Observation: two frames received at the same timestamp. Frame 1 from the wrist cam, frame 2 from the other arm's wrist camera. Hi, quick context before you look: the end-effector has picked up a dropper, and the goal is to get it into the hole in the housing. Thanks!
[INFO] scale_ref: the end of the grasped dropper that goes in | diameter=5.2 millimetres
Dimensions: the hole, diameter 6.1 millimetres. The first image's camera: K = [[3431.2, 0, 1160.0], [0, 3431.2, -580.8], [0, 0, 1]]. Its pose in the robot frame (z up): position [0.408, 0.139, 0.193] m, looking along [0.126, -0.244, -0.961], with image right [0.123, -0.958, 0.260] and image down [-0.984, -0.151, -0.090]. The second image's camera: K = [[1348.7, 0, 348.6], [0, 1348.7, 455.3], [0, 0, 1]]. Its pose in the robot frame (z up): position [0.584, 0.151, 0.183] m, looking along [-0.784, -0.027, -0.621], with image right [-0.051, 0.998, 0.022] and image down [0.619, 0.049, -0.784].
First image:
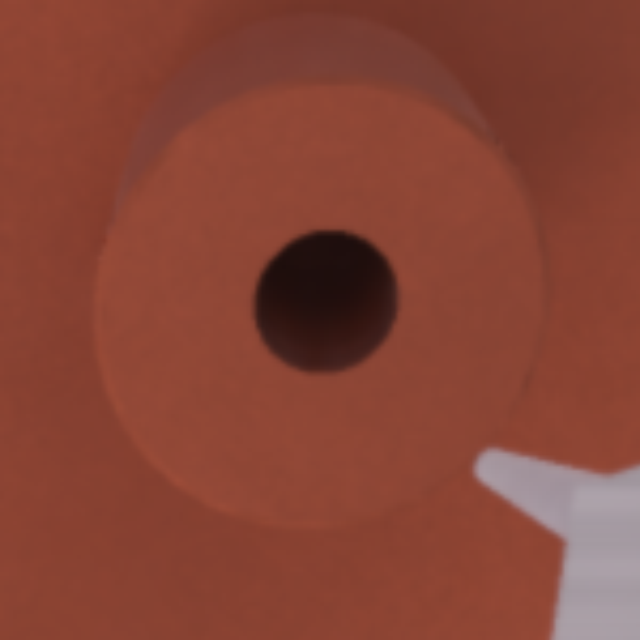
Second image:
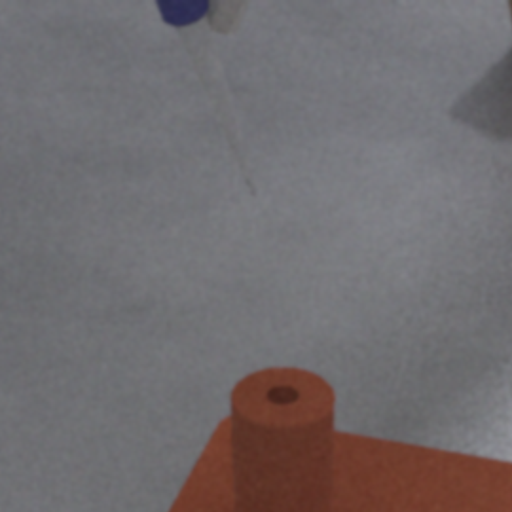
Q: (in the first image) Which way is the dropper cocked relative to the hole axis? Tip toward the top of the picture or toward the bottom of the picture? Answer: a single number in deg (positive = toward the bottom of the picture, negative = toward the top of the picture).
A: 0.6

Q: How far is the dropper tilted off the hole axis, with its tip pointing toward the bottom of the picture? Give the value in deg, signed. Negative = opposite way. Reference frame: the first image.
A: 0.6

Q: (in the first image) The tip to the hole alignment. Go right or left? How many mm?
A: 4.0 mm left

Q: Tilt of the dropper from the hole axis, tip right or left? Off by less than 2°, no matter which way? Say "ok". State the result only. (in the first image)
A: left

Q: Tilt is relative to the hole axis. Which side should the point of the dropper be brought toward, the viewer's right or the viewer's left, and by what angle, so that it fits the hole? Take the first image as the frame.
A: The viewer's right, 17.5°

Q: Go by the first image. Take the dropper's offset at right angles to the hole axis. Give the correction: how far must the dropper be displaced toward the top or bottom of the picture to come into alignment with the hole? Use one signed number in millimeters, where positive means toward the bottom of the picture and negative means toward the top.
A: +1.0 mm
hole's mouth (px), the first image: (326, 301)
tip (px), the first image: (491, 466)
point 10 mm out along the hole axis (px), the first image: (333, 340)
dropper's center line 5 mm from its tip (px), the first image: (552, 494)
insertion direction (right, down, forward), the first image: [-0.26, 0.09, 0.96]
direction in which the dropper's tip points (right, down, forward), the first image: [-0.54, 0.09, 0.84]
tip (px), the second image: (255, 195)
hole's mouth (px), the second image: (282, 395)
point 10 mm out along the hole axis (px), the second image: (282, 349)
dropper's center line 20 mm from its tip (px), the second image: (213, 84)
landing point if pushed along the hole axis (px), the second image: (260, 398)
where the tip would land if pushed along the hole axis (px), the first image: (423, 274)
